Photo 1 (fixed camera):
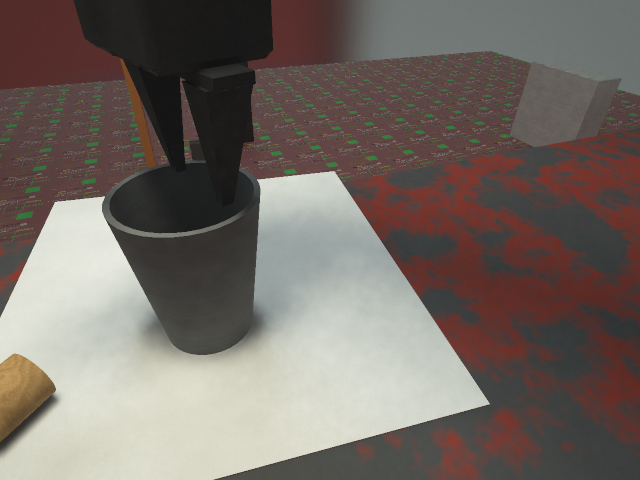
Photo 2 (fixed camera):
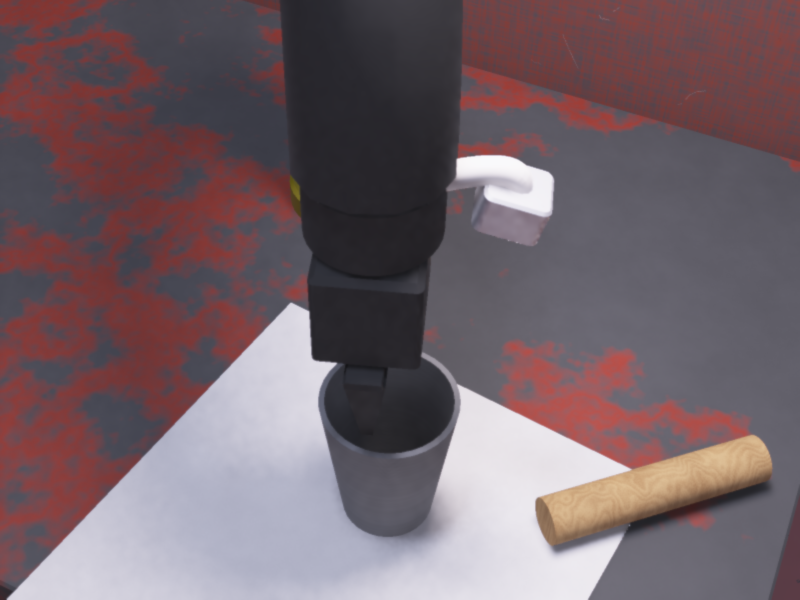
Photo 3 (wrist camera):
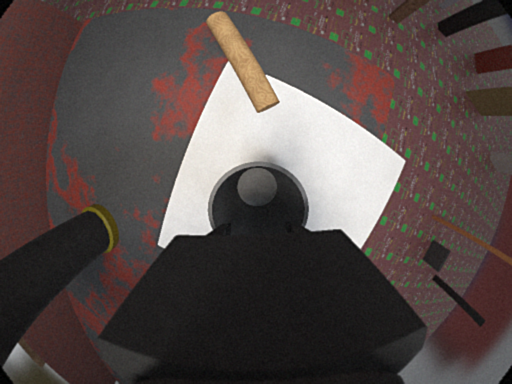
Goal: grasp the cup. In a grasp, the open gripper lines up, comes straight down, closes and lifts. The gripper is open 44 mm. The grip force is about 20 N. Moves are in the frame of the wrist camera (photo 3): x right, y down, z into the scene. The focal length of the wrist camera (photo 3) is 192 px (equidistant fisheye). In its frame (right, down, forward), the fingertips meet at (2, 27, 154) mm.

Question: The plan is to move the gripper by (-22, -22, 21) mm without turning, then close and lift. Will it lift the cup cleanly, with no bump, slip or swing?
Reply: Yes.

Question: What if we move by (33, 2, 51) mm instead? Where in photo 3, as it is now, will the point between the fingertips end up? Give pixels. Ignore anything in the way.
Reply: (287, 219)

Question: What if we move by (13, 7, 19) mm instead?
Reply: (271, 229)

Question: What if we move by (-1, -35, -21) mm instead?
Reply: (257, 181)

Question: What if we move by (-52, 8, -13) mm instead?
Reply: (191, 237)
